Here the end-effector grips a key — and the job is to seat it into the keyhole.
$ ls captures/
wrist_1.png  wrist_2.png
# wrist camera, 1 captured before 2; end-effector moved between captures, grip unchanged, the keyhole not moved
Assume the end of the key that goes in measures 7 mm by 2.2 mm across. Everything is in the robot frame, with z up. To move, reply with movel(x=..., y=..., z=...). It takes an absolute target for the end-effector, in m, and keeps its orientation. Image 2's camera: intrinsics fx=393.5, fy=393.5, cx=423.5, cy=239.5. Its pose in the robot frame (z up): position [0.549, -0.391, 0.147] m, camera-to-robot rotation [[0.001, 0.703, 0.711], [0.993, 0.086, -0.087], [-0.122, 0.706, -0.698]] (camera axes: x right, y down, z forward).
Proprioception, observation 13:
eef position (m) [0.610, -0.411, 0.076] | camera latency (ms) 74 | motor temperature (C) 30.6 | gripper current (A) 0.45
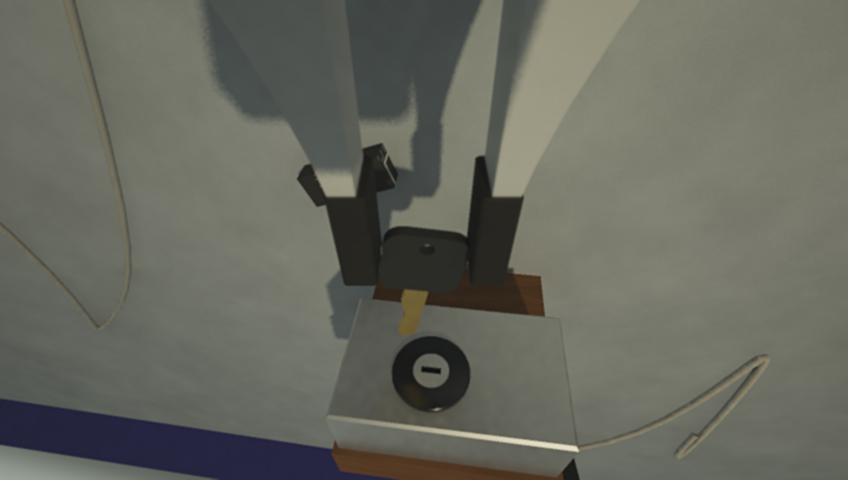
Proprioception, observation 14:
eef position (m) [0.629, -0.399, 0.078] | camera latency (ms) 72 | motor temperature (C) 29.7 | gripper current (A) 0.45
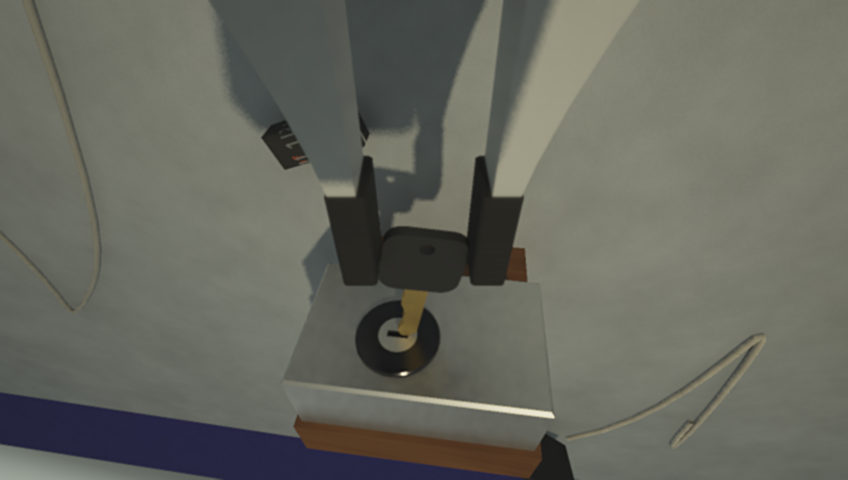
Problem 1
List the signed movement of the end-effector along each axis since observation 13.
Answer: [0.019, 0.012, 0.002]
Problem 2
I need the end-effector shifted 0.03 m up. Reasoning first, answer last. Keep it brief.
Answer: Now at [0.629, -0.399, 0.078]
Move by [0.000, 0.000, 0.030]
x: 0.629 + 0.000 = 0.629
y: -0.399 + 0.000 = -0.399
z: 0.078 + 0.030 = 0.108
So: movel(x=0.629, y=-0.399, z=0.108)
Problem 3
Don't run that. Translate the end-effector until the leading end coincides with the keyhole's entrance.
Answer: movel(x=0.629, y=-0.401, z=0.079)
